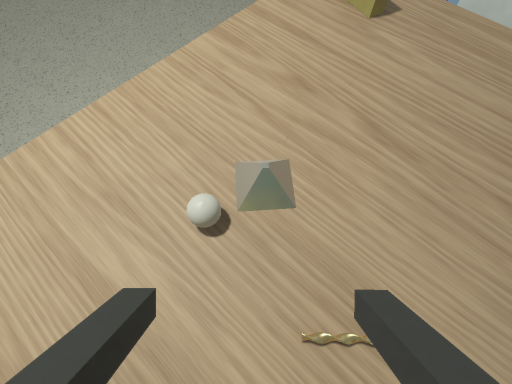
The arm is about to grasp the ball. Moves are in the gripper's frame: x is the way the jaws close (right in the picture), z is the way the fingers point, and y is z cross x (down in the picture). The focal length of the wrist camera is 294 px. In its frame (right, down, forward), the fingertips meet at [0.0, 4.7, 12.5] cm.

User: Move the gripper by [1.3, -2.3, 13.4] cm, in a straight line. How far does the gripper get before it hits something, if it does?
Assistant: About 12.4 cm
